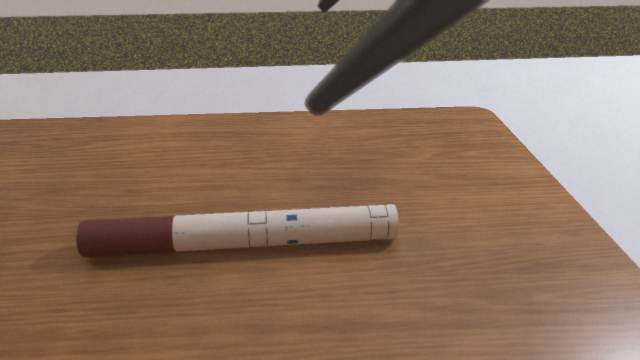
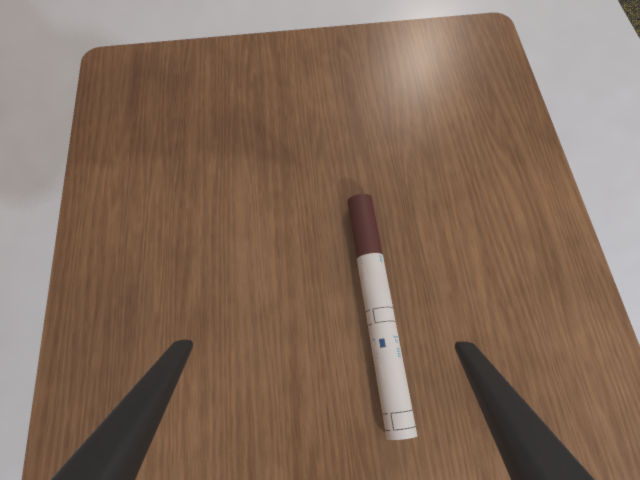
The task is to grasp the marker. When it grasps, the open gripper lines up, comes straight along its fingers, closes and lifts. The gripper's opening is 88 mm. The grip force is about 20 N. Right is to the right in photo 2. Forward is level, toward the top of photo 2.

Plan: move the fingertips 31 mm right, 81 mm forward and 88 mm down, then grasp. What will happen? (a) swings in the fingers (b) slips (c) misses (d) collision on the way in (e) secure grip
b
